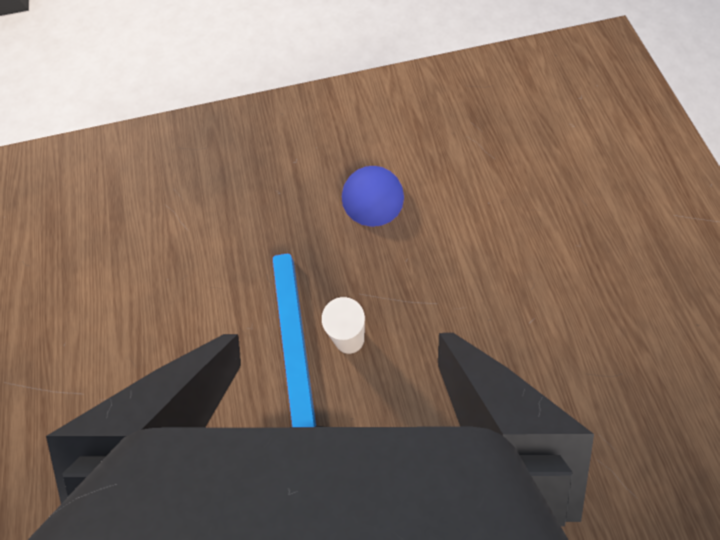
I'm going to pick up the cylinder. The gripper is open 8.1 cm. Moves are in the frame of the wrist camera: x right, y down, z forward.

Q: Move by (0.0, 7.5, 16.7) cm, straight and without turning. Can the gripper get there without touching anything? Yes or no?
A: Yes

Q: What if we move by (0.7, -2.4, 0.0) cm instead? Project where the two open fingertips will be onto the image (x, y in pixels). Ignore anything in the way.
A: (257, 289) and (455, 288)

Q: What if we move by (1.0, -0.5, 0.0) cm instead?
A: (264, 337) and (462, 335)
